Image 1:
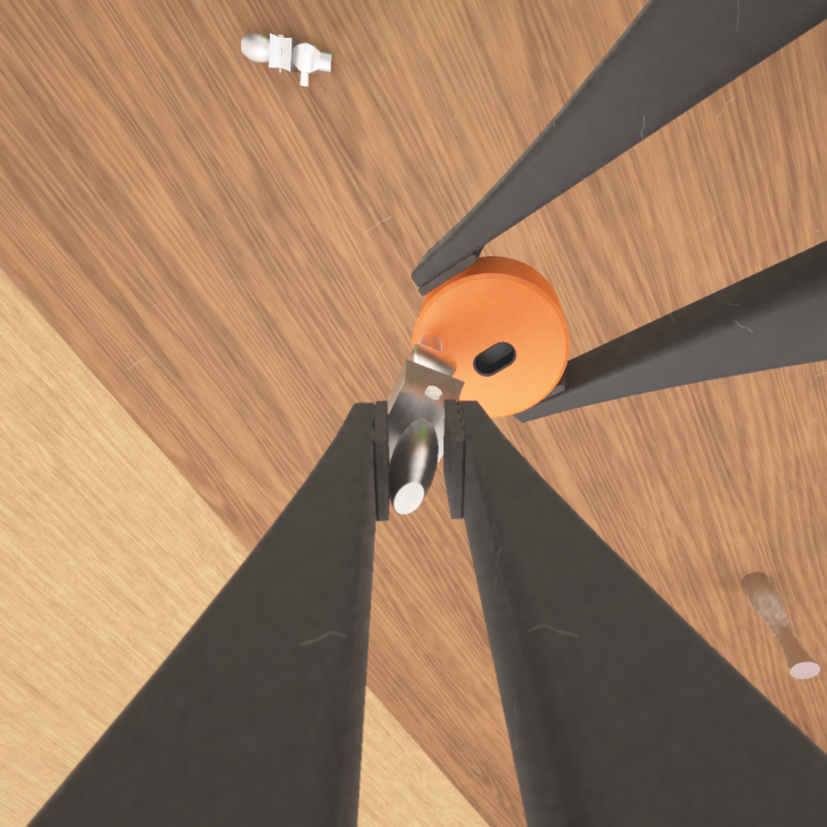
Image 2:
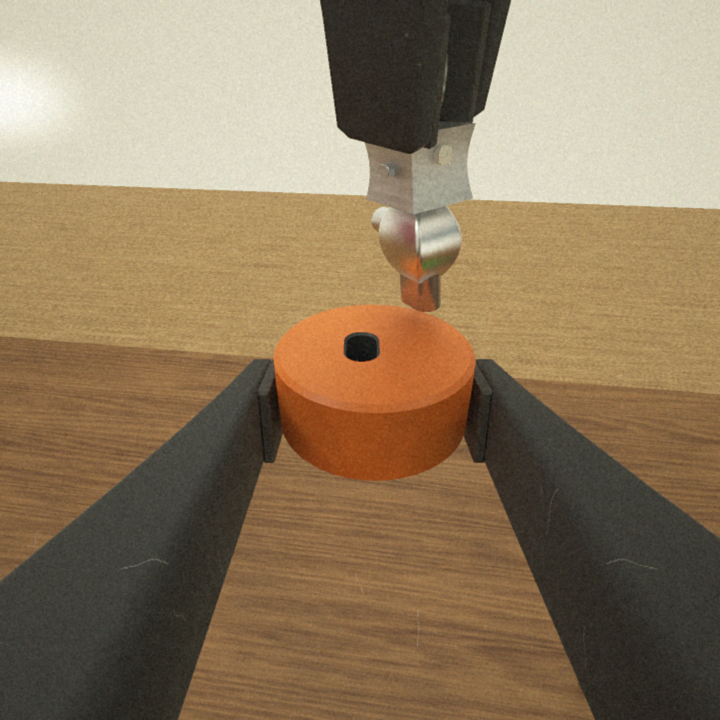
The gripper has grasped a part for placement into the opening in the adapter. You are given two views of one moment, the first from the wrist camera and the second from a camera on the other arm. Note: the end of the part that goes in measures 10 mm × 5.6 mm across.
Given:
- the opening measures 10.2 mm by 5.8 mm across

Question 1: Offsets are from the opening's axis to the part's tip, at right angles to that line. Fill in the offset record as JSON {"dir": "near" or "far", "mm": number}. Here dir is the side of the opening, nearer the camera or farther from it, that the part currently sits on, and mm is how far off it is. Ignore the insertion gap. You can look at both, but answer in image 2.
{"dir": "far", "mm": 12}
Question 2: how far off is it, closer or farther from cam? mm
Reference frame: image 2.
farther, 12 mm
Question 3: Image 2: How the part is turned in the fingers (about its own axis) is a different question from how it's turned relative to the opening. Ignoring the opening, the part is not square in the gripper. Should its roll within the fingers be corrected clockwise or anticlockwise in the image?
Anticlockwise
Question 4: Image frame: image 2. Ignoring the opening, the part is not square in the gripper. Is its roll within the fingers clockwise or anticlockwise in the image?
Clockwise
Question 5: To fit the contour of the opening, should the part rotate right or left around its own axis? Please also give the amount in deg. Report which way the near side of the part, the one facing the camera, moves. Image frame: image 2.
Left, 30 degrees
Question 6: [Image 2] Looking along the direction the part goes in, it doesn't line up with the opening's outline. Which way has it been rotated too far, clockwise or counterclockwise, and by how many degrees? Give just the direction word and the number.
counterclockwise 30
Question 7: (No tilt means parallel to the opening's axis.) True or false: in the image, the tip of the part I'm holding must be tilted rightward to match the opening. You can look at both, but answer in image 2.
False
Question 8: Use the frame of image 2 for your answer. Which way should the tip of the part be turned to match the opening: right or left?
Left
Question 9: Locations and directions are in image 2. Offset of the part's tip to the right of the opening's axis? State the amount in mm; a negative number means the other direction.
11
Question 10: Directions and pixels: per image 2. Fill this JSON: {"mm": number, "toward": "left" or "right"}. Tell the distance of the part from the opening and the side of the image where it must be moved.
{"mm": 11, "toward": "left"}
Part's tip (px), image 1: (426, 351)
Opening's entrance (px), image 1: (494, 359)
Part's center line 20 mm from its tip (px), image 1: (421, 397)
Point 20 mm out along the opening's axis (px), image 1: (494, 399)
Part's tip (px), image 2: (420, 302)
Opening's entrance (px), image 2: (361, 346)
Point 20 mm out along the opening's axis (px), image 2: (361, 242)
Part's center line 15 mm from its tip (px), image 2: (418, 230)
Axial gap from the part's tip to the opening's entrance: 4 mm
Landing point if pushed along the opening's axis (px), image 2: (419, 319)
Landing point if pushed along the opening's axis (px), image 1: (428, 345)
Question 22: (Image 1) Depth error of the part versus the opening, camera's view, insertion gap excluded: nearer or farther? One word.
nearer
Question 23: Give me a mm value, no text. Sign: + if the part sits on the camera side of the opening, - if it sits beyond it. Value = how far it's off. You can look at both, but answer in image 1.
2
